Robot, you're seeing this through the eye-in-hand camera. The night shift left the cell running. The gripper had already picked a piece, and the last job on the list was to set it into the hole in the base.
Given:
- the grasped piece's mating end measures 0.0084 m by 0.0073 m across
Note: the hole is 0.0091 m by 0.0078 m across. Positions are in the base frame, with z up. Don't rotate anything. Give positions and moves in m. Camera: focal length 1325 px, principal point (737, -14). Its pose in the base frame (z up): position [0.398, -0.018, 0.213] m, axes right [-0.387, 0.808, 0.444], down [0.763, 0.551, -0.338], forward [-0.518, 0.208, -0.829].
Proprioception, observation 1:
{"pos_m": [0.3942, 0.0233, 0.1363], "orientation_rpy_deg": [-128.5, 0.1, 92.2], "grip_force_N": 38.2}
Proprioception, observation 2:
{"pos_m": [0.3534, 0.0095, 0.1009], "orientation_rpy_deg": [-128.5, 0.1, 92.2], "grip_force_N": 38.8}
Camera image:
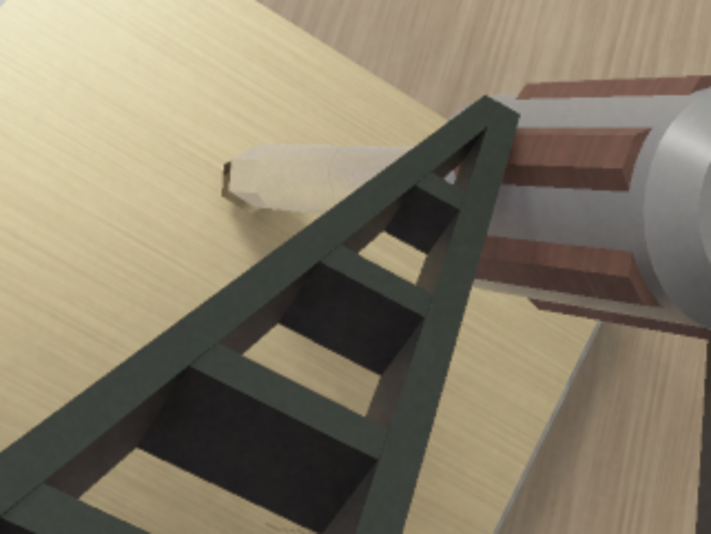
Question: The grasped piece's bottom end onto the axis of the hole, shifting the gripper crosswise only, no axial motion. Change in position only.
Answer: [0.0000, 0.0001, 0.0000]

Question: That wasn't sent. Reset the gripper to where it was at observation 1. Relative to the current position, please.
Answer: [0.0408, 0.0138, 0.0354]

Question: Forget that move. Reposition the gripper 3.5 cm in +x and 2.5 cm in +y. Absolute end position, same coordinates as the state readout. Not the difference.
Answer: [0.3884, 0.0345, 0.1009]
